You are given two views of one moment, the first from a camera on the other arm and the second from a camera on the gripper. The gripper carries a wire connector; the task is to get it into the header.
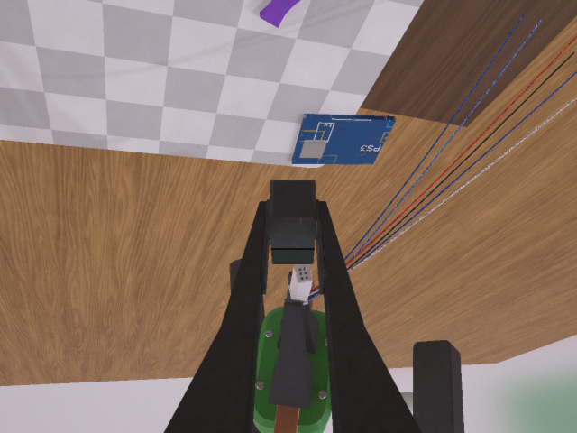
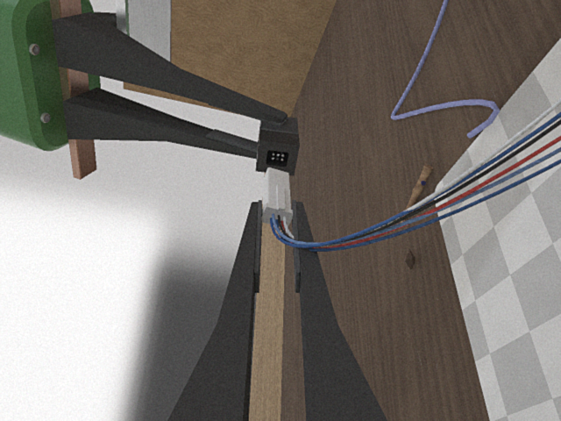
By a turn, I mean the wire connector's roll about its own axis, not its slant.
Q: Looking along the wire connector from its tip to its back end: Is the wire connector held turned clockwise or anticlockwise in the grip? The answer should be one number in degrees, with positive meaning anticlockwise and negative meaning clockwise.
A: 19.8
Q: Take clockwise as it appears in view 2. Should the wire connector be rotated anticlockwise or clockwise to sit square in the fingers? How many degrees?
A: Anticlockwise, 19.8 deg
